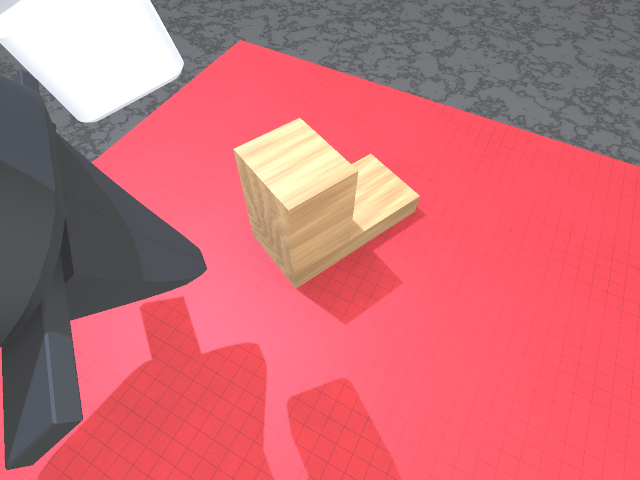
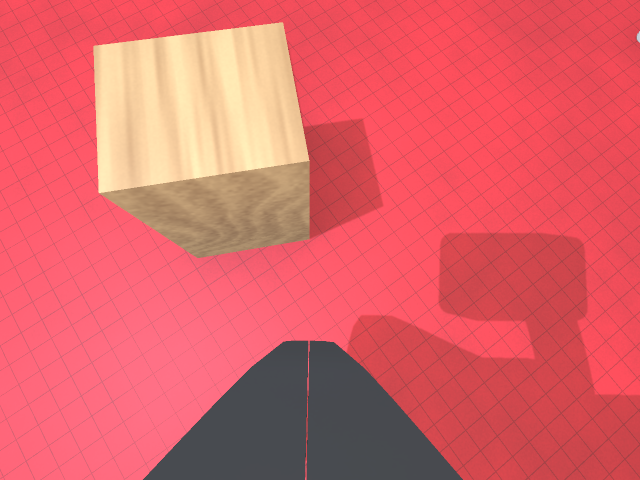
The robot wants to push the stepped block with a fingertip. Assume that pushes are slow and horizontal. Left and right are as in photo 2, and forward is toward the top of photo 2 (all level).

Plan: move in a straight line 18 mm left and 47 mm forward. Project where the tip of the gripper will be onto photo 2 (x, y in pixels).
(243, 164)

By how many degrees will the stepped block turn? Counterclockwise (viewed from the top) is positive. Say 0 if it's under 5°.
0

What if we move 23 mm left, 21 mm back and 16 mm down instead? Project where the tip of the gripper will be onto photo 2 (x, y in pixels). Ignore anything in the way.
(220, 426)

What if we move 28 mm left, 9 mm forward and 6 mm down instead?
(200, 309)

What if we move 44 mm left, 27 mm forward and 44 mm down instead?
(190, 265)
